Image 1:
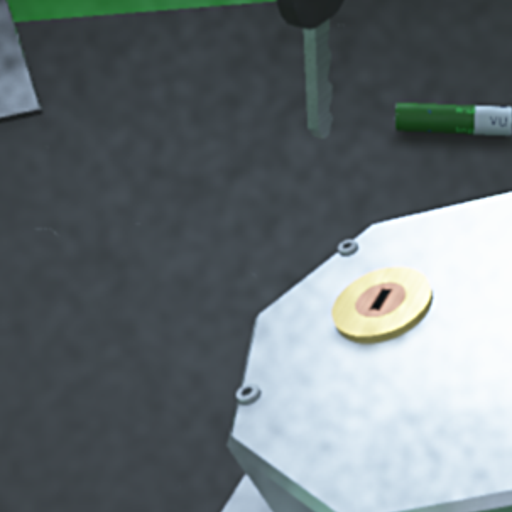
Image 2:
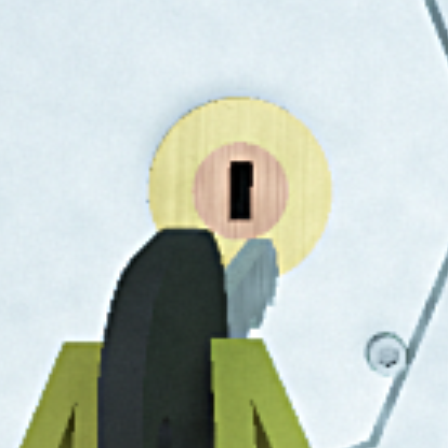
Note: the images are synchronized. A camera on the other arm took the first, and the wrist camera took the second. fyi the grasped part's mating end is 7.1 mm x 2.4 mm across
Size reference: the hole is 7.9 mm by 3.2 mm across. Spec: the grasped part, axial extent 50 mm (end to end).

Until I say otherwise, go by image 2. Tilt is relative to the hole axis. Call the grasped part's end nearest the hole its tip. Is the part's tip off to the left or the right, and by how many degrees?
The right, 17°
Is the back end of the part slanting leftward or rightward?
It slants leftward.
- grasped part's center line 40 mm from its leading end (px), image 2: (159, 418)
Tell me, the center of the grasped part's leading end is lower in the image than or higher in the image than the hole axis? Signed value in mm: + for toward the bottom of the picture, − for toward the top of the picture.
3
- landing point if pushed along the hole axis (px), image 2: (239, 213)
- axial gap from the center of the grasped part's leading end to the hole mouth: 44 mm
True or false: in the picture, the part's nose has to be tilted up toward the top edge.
False
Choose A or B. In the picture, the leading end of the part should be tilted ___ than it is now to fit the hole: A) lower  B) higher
A
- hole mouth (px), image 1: (380, 299)
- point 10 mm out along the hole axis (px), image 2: (245, 199)
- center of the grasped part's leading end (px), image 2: (267, 264)
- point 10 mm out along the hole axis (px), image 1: (367, 267)
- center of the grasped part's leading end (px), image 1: (321, 135)
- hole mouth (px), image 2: (240, 191)
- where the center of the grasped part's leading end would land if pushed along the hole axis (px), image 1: (385, 291)
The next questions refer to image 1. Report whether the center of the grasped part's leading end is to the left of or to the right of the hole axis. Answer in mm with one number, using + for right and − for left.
2
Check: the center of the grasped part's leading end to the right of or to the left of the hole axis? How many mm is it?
right, 2 mm
